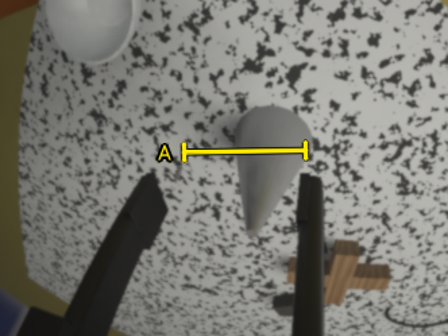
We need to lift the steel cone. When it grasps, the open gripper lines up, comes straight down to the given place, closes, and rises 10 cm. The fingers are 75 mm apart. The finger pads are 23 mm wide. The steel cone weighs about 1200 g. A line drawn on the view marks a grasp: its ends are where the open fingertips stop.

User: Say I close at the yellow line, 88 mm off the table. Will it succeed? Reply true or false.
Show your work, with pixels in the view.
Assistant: Open fingertips: [184, 152] and [305, 150]
Way in: clear.
Between the pads: nothing. They close 29 mm to the side of it.
Answer: false
